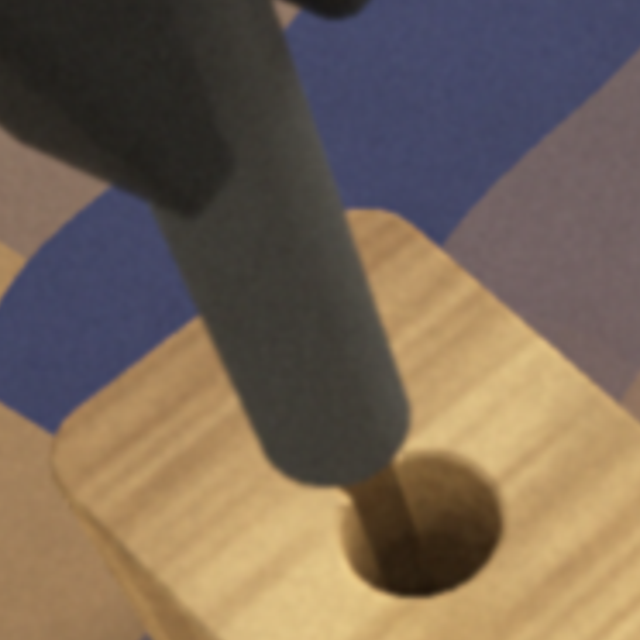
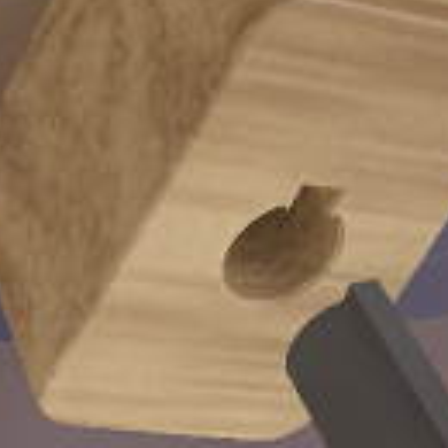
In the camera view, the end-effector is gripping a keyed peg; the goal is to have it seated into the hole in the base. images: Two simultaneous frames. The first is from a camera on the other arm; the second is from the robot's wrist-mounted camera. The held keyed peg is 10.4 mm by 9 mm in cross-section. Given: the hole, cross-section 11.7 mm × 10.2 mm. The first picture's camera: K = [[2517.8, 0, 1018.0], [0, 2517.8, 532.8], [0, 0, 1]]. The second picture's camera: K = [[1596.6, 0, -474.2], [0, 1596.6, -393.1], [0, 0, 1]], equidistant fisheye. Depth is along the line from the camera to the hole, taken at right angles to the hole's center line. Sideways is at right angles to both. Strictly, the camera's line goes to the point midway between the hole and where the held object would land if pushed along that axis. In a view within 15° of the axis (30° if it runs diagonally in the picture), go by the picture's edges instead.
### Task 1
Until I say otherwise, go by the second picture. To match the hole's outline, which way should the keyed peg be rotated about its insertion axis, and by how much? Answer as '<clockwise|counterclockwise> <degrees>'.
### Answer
clockwise 17
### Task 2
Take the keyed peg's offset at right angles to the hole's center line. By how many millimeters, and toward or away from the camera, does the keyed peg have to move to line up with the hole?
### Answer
2.8 mm away from the camera.
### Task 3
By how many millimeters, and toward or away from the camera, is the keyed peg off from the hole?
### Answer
2.8 mm toward the camera.
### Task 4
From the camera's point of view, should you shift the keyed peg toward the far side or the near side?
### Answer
The far side
